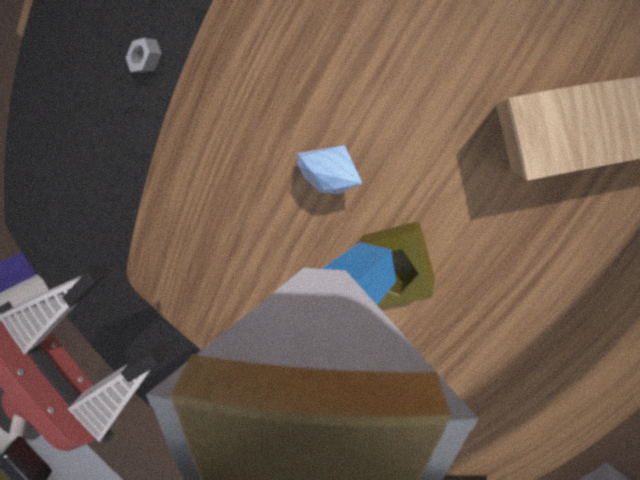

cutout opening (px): (392, 272)
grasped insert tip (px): (372, 267)
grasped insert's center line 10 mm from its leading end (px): (365, 273)
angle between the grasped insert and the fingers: 26.2°
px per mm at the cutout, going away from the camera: 1.6
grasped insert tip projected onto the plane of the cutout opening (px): (378, 255)
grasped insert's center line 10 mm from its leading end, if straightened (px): (367, 275)

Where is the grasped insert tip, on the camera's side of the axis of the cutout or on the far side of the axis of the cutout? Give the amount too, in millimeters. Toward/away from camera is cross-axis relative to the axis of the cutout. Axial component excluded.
5.7 mm to the camera's side

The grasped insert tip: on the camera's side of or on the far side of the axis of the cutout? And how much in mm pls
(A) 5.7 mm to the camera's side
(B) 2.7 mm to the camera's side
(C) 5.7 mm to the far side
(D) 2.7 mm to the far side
A

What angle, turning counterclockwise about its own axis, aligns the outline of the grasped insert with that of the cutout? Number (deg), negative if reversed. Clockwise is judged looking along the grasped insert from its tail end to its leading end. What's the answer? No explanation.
24.1
